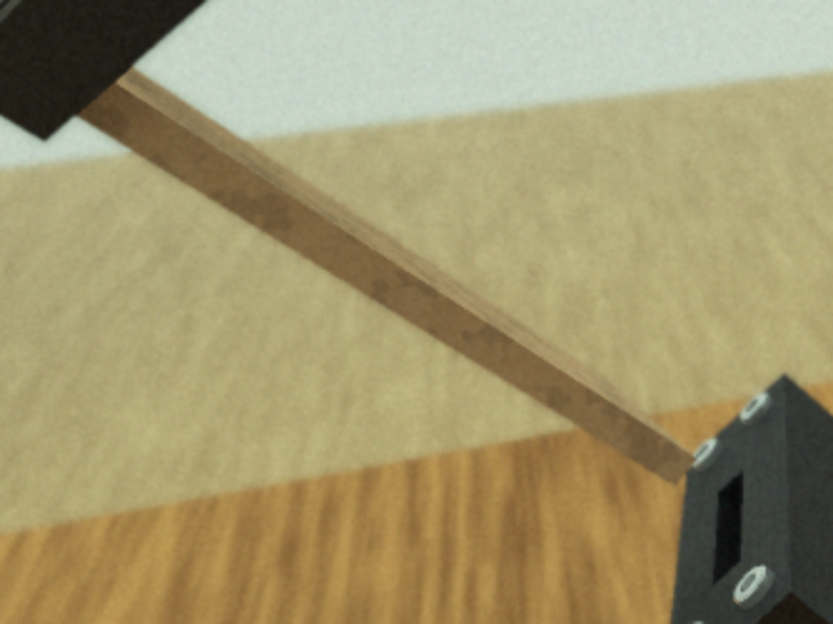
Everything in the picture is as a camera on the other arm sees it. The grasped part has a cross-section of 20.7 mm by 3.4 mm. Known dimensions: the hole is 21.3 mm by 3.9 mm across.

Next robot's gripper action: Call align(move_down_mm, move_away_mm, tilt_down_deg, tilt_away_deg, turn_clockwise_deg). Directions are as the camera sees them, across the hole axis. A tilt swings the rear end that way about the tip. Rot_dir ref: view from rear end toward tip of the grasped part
align(1.7, 3.2, -6, 21, 18)
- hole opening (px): [727, 524]
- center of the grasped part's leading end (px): [641, 431]
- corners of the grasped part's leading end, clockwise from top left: [610, 380], [698, 459], [676, 487], [589, 406]
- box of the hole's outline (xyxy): [711, 468, 742, 586]
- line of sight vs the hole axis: 72 degrees
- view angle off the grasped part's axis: 56 degrees
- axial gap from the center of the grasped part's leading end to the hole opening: 14.4 mm
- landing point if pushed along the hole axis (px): [746, 517]
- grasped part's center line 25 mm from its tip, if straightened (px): [440, 265]
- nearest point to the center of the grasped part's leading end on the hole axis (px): [624, 439]
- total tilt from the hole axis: 21 degrees
